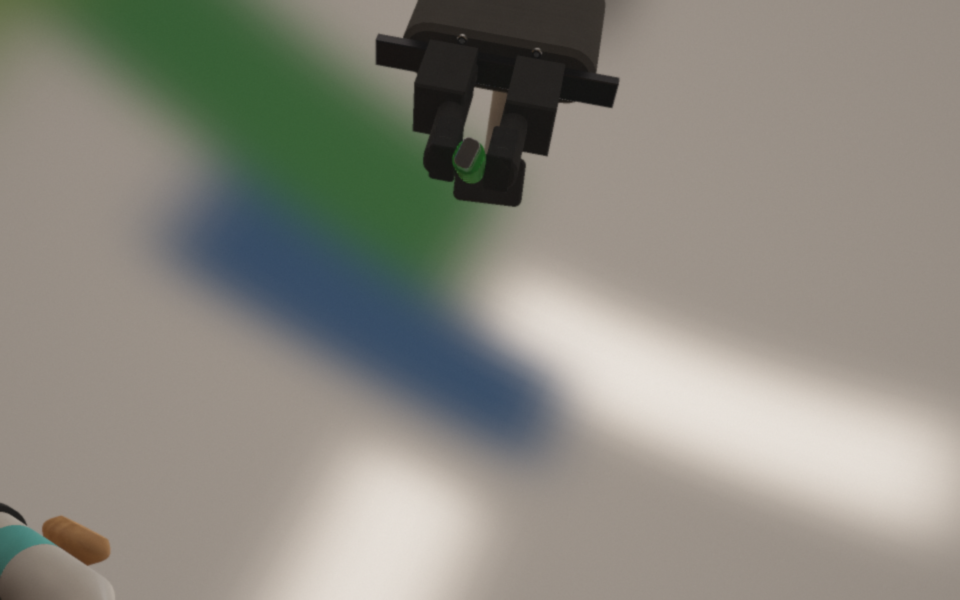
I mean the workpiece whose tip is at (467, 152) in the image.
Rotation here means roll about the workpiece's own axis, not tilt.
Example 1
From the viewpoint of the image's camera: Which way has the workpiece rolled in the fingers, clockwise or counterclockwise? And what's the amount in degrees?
16° clockwise
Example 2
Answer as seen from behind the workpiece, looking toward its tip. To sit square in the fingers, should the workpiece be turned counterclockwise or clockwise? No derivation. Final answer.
clockwise
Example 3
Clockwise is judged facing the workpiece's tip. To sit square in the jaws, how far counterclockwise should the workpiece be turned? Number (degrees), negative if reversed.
16
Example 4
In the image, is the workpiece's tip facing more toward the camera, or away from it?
toward
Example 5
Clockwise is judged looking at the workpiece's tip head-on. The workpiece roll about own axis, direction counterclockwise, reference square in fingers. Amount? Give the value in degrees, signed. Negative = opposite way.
-16
